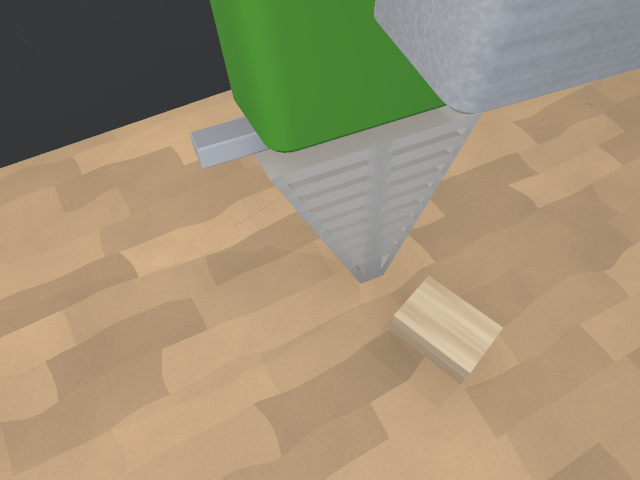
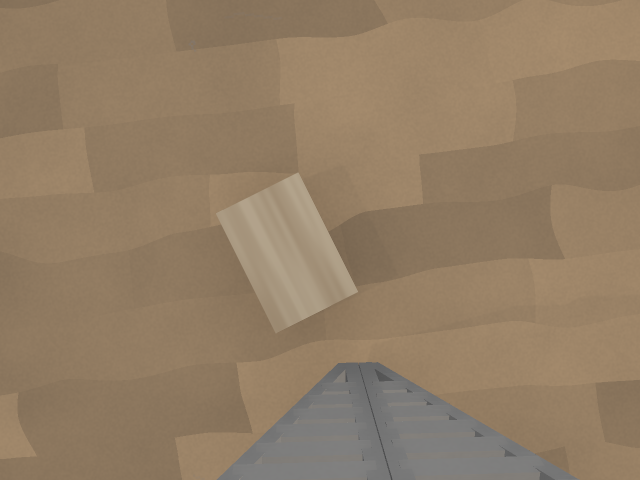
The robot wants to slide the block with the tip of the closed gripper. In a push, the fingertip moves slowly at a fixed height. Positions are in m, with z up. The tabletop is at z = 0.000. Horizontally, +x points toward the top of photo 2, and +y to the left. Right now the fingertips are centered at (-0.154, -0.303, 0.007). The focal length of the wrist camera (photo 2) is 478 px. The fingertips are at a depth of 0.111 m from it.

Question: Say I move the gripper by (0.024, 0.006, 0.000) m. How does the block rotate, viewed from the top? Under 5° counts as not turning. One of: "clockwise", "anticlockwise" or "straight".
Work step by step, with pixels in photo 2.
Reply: The push goes from (357, 391) to (333, 287).
In photo 2, it goes mostly up.
The center of mass is at (288, 252).
The push's line passes right of the center of mass.
Pushing up, right of the center of mass, turns it counterclockwise.
Answer: anticlockwise
